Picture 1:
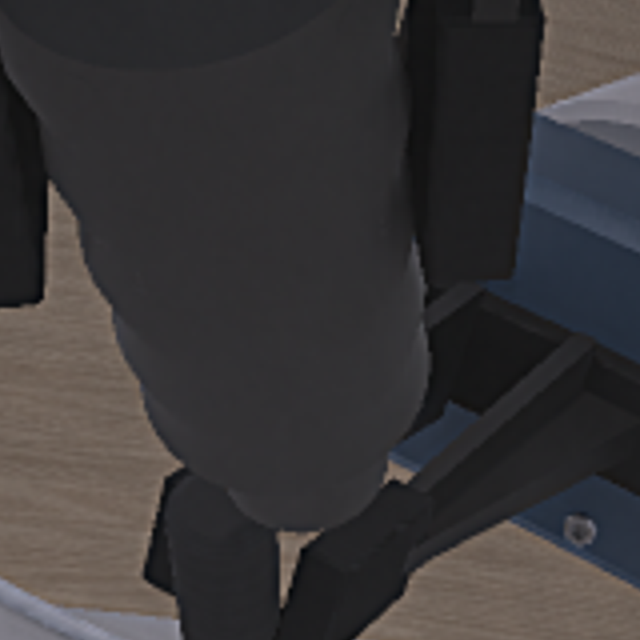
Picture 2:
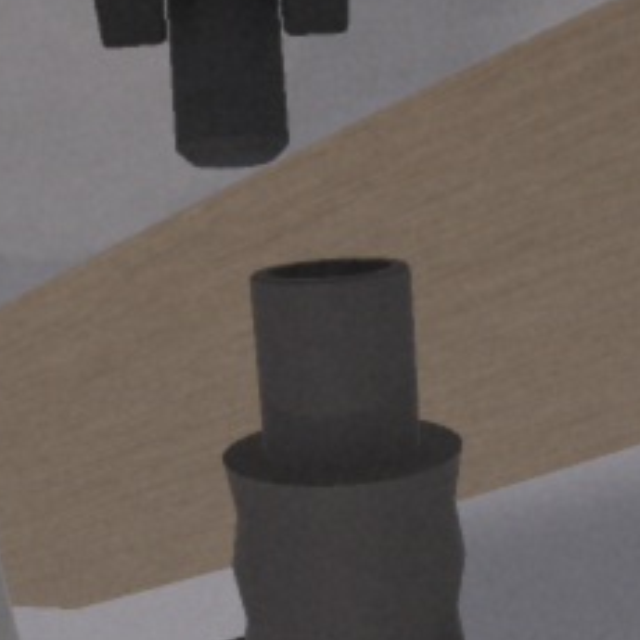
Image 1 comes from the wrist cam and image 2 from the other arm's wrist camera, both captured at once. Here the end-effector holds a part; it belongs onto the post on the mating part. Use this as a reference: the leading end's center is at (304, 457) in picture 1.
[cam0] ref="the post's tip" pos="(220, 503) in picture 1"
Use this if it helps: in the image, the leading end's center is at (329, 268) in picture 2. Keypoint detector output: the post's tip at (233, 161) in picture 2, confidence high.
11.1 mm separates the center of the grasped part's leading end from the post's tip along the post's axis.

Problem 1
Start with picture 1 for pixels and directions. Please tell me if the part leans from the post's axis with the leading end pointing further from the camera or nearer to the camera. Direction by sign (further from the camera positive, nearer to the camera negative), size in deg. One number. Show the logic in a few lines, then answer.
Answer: If it were straight, the part would be seen about 36° from end-on
It's seen about 26° from end-on
Its tail end leans 36 - 26 = 10° nearer to the camera, so its leading end points further from the camera
Final answer: 10
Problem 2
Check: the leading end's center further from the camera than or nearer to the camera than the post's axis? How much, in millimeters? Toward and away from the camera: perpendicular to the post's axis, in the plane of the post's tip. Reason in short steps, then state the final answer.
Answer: Picture 1: leading end at (304, 457), post at (220, 503)
Picture 2: leading end at (329, 268), post at (233, 161)
Let g be the gap along the axis, d the offset away from picture 1's camera, and s the offset to the right in picture 1
s ≈ 8.1 mm
In picture 1 it looks 3.5 mm out along the axis: 0.57 g + 0.82 d - 0.04 s = 3.5
In picture 2 it looks 10.6 mm out along the axis: 0.99 g - 0.14 d - 0.1 s = 10.6
Solving: g = 11.1 mm, d = -3.0 mm
Final answer: 3.0 mm nearer
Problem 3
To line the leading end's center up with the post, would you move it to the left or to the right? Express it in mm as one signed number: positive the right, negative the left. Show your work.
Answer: Leading end at (304, 457), post at (220, 503)
Gap along the axis ≈ 11.1 mm
Pushed straight on, it lands at (305, 525)
Its miss has a component of 84.0 px to the right
Scale that way ≈ 10.35 px/mm
Offset = 84.0 / 10.35 = 8.1 mm
Final answer: -8.1
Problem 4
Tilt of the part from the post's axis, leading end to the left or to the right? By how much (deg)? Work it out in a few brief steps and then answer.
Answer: Leading end at (304, 457)
50 mm back along its center line: (228, 128)
If it were straight, that would be at (297, 25)
The difference has a component of 75.8 px to the left
At about 15.32 px/mm, that's 75.8 / 15.32 = 4.9 mm
Its tail end leans asin(4.9 / 50) = 6° that way, so its leading end points to the right
Final answer: 6 degrees right
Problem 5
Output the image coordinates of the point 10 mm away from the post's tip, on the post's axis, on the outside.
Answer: (215, 442)
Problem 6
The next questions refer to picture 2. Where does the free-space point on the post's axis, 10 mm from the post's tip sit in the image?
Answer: (240, 263)
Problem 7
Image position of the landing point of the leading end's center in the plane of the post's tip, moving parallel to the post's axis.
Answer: (321, 152)
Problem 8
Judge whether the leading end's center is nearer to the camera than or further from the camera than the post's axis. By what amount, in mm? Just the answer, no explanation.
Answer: 1.9 mm nearer
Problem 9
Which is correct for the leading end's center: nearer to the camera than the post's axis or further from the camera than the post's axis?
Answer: nearer
